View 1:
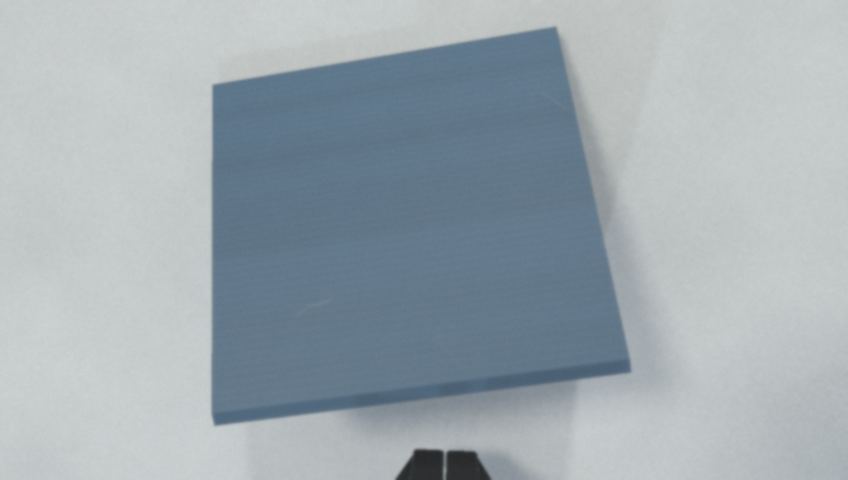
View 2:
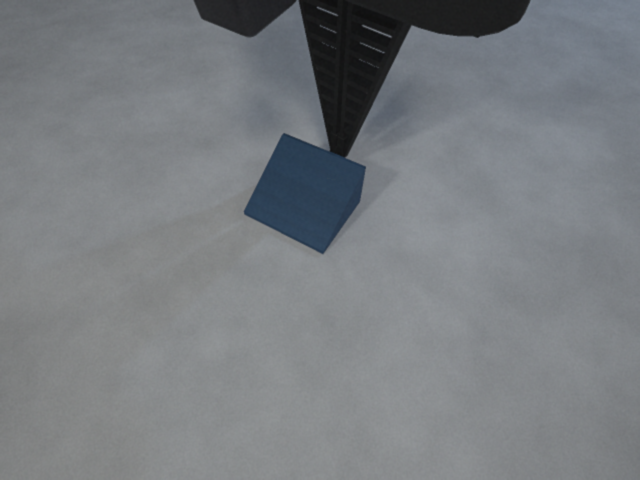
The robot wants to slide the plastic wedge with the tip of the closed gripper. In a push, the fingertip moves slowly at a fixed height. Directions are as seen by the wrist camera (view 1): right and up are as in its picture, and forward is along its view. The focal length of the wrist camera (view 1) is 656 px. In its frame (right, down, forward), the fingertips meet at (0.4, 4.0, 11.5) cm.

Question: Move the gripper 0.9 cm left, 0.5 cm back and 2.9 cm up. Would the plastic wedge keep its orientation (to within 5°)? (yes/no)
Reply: no
